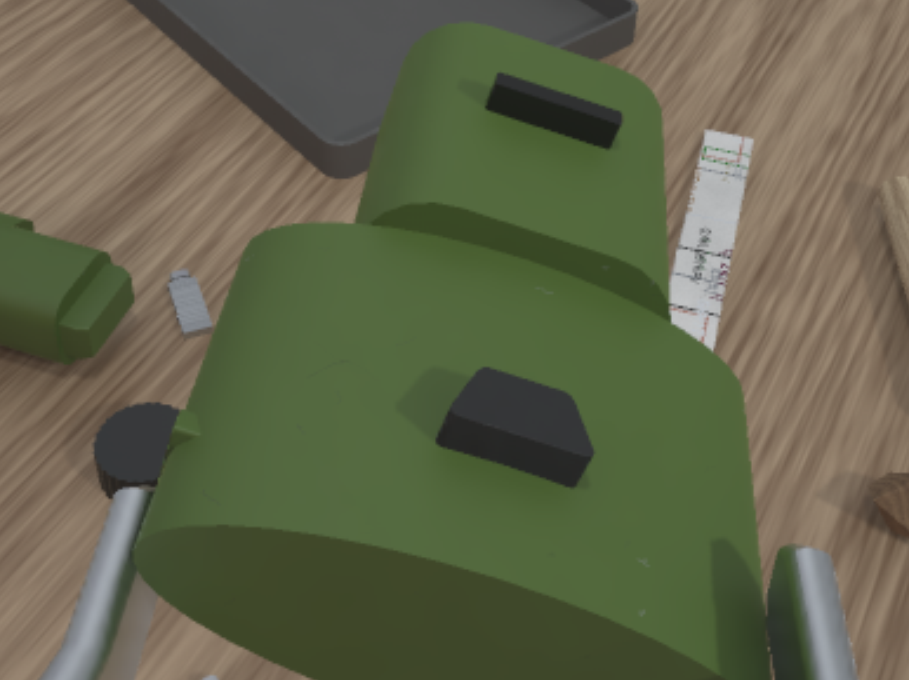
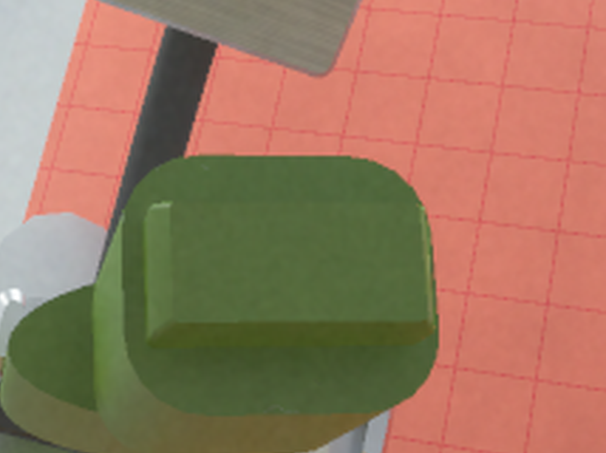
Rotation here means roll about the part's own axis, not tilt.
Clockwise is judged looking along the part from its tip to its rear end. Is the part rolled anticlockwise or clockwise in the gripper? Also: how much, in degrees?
anticlockwise, 15°

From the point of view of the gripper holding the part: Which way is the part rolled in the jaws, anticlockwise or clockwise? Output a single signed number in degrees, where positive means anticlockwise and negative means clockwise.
-15
